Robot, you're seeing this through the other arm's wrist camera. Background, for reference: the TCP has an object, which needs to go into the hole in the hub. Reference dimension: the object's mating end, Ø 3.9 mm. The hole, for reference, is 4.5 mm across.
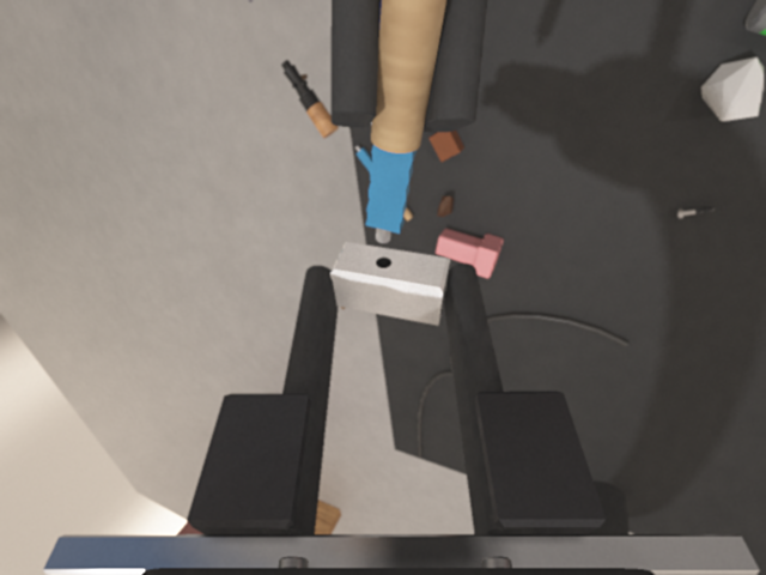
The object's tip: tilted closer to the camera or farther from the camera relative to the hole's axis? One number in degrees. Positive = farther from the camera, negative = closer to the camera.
-1
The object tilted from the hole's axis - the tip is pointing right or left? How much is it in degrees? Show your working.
Tip at [382, 238]
50 mm back along its center line: [411, 18]
If it were straight, that would be at [374, 18]
The difference has a component of 37.6 px right
At about 5.8 px/mm, that's 37.6 / 5.8 = 6.5 mm
Its tail end leans asin(6.5 / 50) = 7° that way, so its tip points left
Answer: Left, 7°
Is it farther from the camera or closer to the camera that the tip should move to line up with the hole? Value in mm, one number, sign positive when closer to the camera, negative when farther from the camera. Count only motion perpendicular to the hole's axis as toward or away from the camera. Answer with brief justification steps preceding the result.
Tip at [382, 238], hole at [383, 262]
Gap along the axis ≈ 11.6 mm
Pushed straight in, it lands at [384, 269]
Its miss has a component of 6.4 px closer to the camera
Scale that way ≈ 2.45 px/mm
Offset = 6.4 / 2.45 = 2.6 mm
Answer: -2.6
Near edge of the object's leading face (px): [383, 243]
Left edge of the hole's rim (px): [376, 262]
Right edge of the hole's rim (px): [391, 262]
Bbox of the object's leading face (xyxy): [375, 233, 390, 243]
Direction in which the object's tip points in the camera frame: [-0.10, 0.67, 0.73]
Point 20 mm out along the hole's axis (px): [381, 207]
